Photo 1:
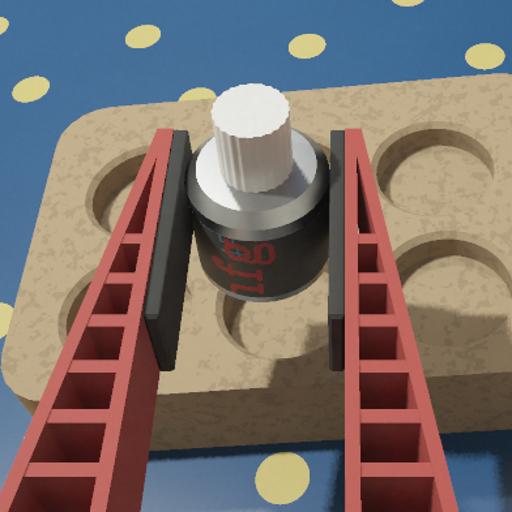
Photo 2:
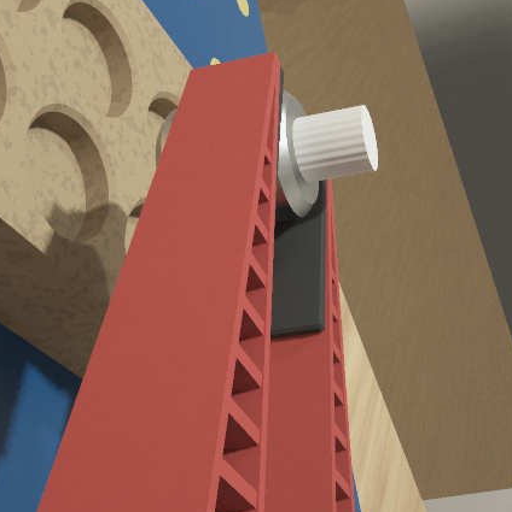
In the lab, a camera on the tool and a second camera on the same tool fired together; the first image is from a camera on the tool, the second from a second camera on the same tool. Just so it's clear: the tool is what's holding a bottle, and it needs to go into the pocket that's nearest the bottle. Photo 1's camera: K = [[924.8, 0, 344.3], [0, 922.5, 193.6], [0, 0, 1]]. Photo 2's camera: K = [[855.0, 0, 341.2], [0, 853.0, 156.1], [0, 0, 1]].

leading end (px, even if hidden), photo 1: (266, 254)
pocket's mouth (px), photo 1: (285, 298)
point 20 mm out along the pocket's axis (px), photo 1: (268, 237)
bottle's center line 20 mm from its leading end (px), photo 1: (257, 179)
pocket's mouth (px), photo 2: (74, 174)
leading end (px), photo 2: (179, 173)
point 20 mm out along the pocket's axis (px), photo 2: (165, 149)
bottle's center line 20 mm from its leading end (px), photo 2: (285, 153)
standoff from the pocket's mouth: 23.6 mm
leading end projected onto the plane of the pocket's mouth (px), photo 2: (69, 203)
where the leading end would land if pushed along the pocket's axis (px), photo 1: (286, 326)
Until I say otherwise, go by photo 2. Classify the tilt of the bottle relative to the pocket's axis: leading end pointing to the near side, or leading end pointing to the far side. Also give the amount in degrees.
4 degrees to the near side
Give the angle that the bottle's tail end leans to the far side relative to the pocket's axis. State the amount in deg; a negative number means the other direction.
4
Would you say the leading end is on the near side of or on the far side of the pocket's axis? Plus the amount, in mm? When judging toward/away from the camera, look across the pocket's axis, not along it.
4.4 mm to the near side
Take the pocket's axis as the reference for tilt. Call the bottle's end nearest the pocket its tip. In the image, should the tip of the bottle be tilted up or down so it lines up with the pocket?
down
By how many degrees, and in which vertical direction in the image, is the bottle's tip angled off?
4° up
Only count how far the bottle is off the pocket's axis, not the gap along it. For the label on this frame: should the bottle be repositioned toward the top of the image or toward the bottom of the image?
Top
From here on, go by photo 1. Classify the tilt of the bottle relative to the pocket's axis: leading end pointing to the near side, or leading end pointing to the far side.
far side
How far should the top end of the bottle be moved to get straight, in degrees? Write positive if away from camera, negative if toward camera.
+2°
